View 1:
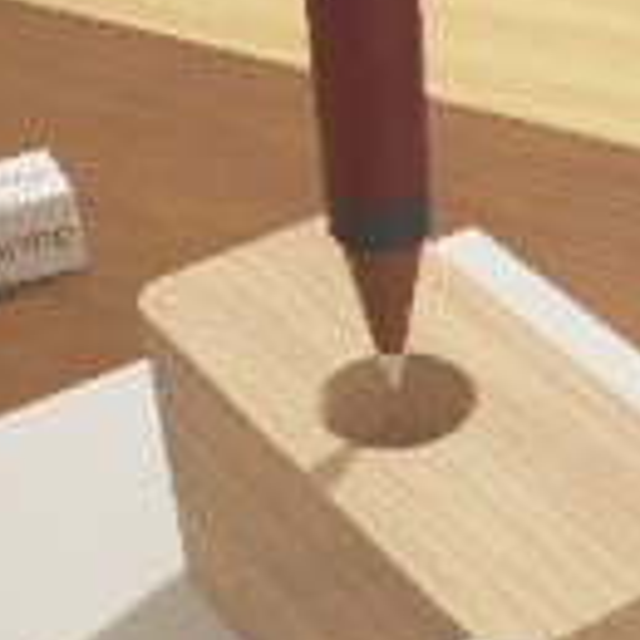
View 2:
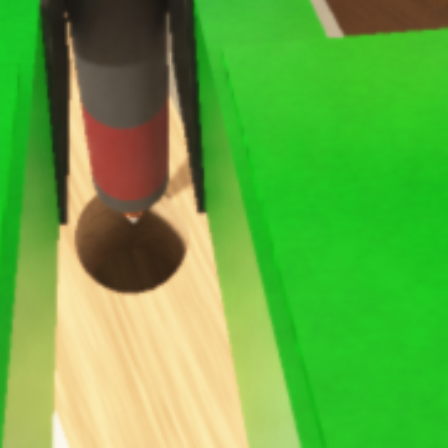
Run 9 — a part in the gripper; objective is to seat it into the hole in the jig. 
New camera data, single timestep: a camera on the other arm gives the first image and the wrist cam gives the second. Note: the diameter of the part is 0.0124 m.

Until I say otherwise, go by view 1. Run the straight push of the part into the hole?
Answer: Yes. It's lined up and straight, so slide it straight in.
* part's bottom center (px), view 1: [393, 384]
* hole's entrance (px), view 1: [396, 399]
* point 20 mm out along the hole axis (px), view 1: [385, 264]
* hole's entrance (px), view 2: [131, 236]
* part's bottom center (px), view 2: [134, 217]
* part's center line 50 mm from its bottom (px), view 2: [125, 114]
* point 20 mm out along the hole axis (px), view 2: [128, 200]
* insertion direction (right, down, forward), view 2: [0.00, 0.49, 0.87]
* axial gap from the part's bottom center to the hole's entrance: 4.0 mm
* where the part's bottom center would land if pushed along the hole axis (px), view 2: [134, 224]
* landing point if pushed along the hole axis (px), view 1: [395, 410]
